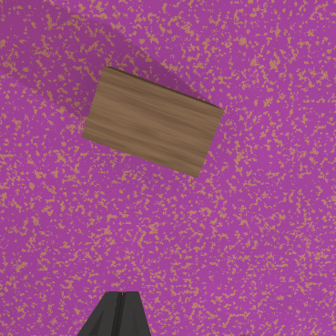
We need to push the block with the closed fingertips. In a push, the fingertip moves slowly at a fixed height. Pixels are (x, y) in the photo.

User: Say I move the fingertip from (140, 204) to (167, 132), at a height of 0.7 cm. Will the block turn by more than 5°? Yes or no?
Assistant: Yes
